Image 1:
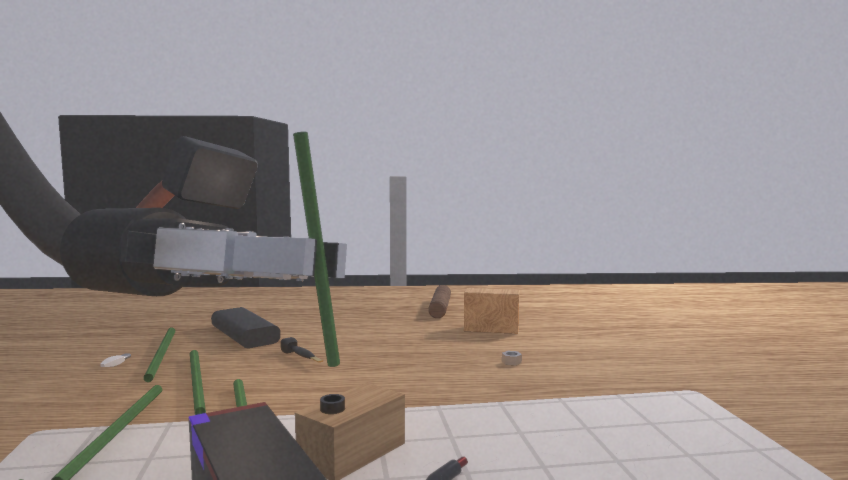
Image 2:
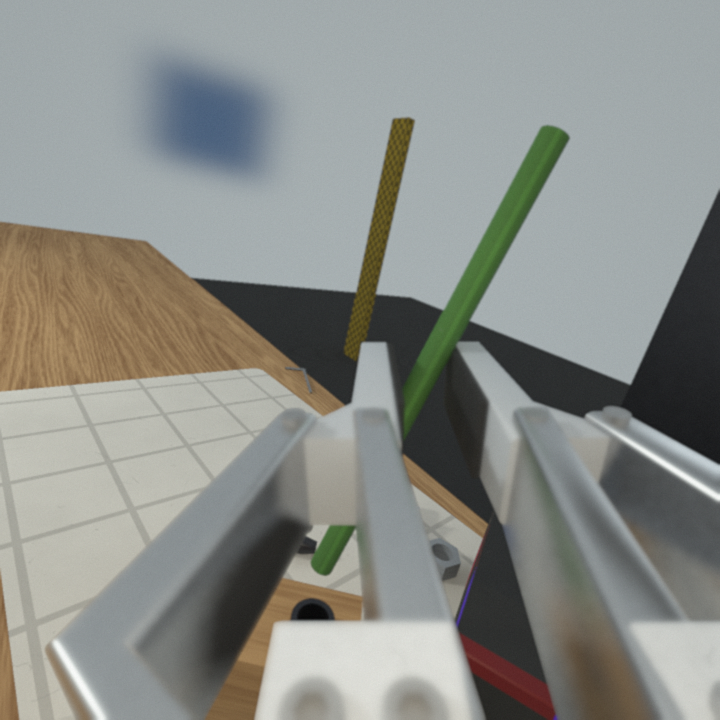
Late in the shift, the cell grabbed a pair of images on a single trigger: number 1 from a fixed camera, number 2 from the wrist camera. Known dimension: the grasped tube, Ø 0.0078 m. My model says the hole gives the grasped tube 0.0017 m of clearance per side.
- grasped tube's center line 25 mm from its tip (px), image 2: [353, 506]
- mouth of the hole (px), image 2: [313, 617]
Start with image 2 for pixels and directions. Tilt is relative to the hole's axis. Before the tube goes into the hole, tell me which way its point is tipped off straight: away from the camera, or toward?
Toward
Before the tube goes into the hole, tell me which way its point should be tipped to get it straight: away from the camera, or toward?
Away
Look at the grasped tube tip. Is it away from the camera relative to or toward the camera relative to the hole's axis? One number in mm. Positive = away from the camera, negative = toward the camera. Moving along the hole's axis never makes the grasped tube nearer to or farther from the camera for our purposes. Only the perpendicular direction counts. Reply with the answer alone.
0.5
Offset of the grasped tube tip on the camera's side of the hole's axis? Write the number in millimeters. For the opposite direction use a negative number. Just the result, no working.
-0.5
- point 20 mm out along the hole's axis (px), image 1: [331, 367]
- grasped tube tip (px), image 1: [333, 363]
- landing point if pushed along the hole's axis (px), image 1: [334, 398]
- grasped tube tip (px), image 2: [321, 566]
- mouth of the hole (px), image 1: [332, 398]
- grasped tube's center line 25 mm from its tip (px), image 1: [328, 328]
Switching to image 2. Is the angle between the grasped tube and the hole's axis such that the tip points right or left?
left
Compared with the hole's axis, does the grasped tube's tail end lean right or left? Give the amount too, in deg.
13.2° right
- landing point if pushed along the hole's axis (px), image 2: [309, 615]
